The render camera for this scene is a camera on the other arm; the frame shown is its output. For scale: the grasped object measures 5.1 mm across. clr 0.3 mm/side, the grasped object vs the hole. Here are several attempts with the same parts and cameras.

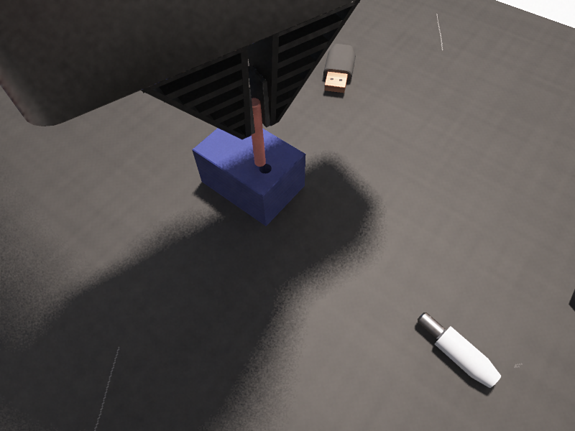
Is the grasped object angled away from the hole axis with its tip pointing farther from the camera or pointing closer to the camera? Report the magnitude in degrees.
0°
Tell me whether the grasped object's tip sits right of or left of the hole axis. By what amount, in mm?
left, 2.1 mm
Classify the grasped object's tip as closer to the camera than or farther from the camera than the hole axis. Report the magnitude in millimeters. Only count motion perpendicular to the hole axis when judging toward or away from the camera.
farther, 3.4 mm
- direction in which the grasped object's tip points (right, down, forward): [0.02, 0.54, 0.84]

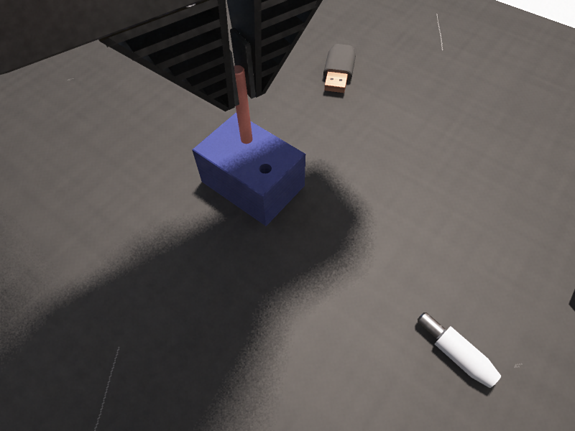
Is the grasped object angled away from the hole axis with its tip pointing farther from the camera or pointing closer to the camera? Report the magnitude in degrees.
0°
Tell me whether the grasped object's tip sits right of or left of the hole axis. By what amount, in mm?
left, 6.7 mm
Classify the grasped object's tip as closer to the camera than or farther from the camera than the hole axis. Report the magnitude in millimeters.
farther, 3.7 mm
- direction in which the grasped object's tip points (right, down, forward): [0.02, 0.54, 0.84]

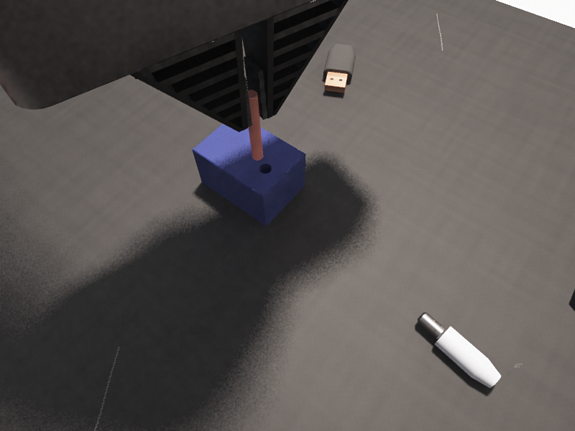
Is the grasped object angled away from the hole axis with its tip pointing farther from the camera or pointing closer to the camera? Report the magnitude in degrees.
0°
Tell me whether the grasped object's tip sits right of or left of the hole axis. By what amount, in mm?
left, 2.9 mm
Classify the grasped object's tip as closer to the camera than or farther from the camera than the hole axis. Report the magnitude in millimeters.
farther, 4.4 mm
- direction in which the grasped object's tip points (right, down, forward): [0.02, 0.54, 0.84]

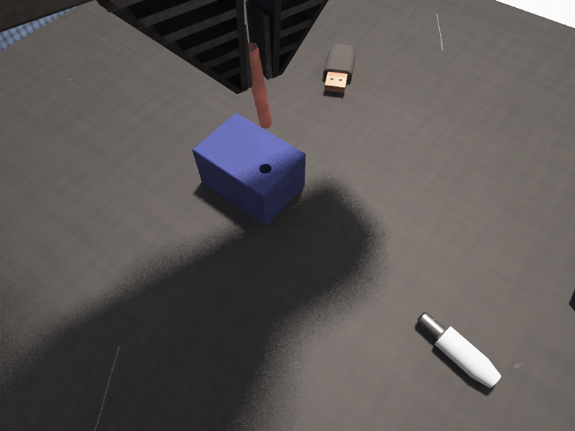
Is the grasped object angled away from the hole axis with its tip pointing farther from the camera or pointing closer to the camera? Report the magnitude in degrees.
farther, 2°
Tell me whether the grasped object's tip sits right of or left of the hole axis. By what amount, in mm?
right, 1.9 mm
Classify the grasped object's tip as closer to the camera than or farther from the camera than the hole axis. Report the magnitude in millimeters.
closer, 1.2 mm
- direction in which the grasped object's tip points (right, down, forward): [0.10, 0.50, 0.86]

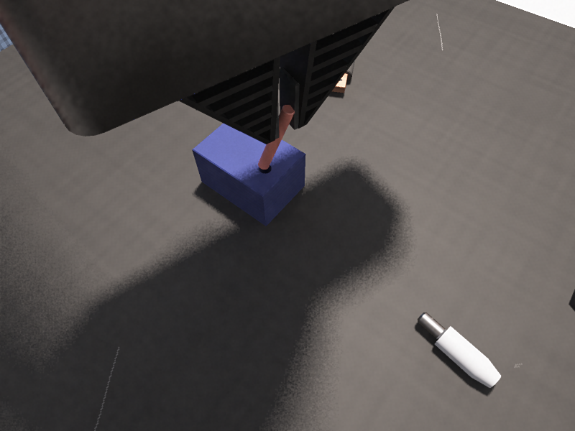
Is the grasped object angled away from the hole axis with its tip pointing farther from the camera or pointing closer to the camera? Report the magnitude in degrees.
farther, 3°
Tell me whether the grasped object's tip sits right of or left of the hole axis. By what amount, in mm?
left, 0.8 mm
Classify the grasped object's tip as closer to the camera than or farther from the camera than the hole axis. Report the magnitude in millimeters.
farther, 0.7 mm
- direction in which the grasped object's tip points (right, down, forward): [-0.31, 0.50, 0.81]

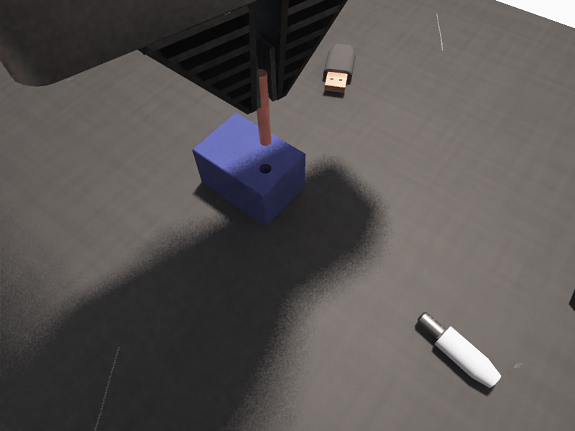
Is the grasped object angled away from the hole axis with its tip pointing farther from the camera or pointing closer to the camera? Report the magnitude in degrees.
0°
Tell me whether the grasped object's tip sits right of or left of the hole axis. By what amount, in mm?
right, 1.1 mm
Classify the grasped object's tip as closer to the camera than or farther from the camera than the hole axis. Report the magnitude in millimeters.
farther, 3.7 mm
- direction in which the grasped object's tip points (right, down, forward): [0.02, 0.54, 0.84]

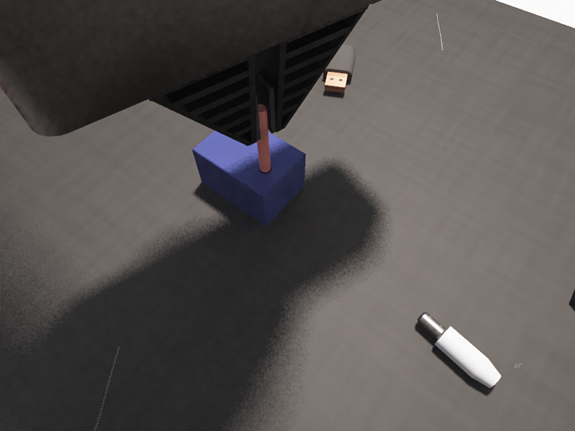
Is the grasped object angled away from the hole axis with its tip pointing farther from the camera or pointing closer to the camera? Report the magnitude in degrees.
0°
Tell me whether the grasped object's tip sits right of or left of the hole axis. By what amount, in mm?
0.0 mm
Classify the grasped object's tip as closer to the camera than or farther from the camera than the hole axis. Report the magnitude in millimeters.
0.0 mm
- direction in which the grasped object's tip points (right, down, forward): [0.02, 0.54, 0.84]

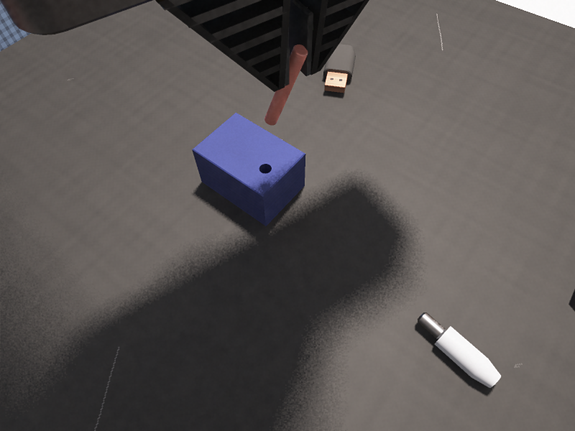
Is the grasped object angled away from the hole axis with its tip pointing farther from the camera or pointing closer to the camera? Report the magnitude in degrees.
farther, 6°
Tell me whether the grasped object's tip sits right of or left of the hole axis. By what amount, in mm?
right, 3.7 mm
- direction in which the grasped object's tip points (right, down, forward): [-0.29, 0.45, 0.85]
